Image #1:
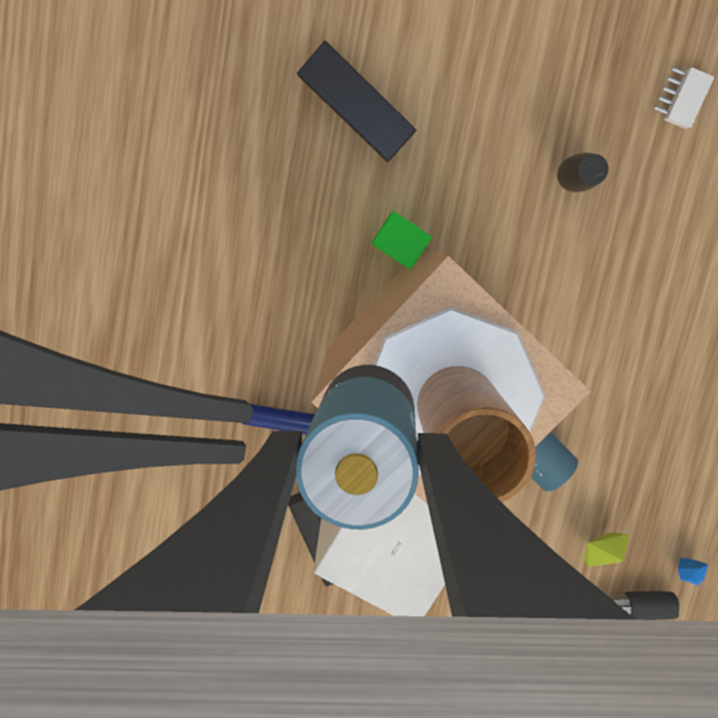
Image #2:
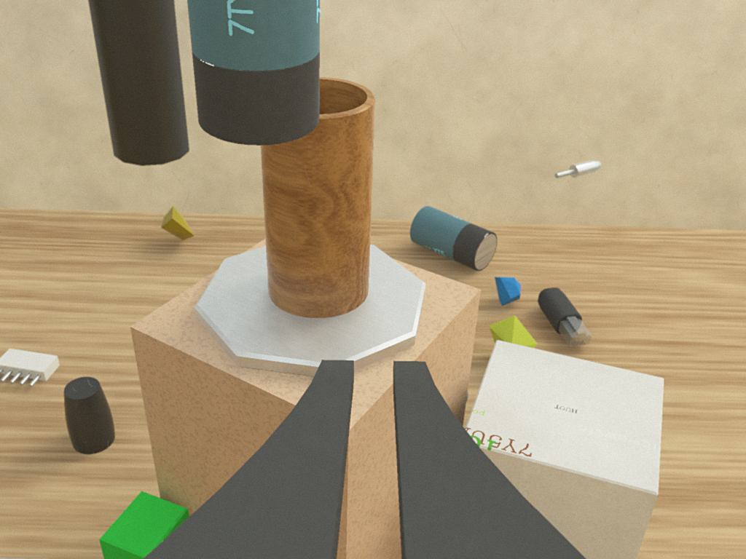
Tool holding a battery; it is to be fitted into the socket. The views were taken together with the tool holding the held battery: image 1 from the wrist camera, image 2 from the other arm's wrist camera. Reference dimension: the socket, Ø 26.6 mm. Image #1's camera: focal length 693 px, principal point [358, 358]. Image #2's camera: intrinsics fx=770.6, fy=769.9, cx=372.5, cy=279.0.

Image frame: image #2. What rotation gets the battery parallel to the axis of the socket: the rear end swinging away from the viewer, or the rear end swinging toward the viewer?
Away
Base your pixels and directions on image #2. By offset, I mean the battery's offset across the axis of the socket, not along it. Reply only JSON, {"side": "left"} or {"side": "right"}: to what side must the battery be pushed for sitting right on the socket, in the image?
{"side": "right"}
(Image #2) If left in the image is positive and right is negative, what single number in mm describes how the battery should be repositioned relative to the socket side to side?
-13.8 mm
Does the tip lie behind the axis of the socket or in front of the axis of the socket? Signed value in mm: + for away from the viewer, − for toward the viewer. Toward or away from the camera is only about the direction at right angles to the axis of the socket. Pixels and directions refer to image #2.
-35.7
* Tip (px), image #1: [368, 409]
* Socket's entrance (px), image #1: [484, 457]
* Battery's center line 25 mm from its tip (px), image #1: [363, 436]
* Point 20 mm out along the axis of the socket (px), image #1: [496, 482]
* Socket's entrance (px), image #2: [316, 95]
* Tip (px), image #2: [259, 119]
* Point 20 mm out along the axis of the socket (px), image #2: [316, 17]
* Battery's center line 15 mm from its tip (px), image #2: [256, 52]
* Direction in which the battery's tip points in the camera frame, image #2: [-0.05, 0.81, 0.59]
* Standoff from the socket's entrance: 7.5 mm
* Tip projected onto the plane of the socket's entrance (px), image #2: [261, 151]
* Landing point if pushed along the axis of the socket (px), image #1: [368, 402]
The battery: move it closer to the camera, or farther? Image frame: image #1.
Farther
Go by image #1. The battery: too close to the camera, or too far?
Too close
